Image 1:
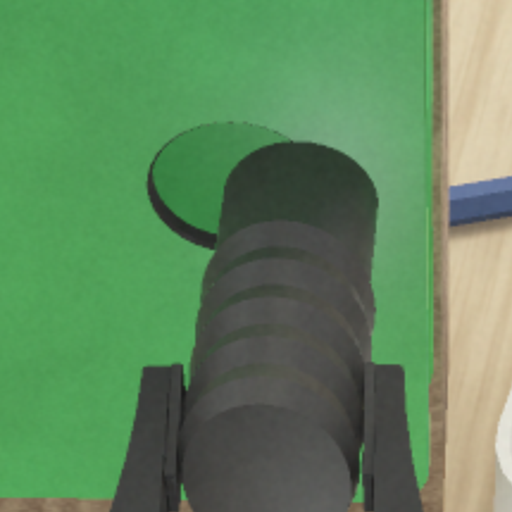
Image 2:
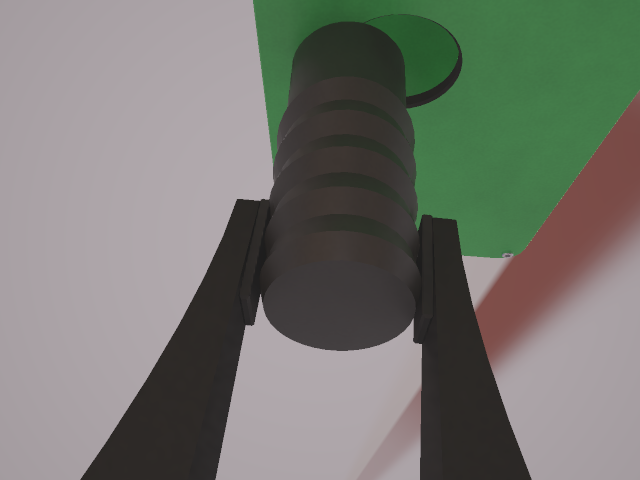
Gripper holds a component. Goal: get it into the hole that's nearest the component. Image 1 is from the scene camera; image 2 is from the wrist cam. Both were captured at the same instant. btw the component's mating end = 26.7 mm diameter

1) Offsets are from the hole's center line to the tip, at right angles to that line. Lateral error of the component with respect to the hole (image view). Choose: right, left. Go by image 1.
Right
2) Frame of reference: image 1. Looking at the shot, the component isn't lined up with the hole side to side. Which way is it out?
Right
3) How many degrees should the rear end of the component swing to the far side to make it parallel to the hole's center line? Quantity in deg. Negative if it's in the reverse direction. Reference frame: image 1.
-4.1
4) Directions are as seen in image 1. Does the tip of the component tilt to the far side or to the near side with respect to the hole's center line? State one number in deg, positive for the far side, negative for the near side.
-4.1
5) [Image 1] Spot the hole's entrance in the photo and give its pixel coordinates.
(234, 188)
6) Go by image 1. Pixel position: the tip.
(301, 193)
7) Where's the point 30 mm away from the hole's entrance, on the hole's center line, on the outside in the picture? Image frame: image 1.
(221, 309)
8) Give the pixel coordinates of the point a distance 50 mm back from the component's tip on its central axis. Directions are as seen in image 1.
(274, 414)
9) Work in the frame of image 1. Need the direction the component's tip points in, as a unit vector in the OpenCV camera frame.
[0.04, -0.69, 0.73]
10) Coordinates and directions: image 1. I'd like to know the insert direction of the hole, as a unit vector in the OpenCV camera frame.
[0.01, -0.63, 0.77]
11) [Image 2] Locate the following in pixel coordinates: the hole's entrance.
(397, 66)
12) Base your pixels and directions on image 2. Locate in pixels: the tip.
(348, 66)
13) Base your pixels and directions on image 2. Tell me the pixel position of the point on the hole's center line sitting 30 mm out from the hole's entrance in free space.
(394, 169)
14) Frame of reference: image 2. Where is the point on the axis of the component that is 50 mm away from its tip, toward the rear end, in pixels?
(341, 245)
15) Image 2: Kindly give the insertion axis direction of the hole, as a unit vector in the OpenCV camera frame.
[0.09, -0.88, 0.47]
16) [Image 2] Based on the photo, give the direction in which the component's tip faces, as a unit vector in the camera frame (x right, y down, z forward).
[0.05, -0.85, 0.53]
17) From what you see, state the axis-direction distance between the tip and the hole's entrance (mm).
1.1 mm
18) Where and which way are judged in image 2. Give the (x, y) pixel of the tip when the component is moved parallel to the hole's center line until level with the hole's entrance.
(348, 63)
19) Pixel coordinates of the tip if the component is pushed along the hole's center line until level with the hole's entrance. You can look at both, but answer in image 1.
(302, 189)
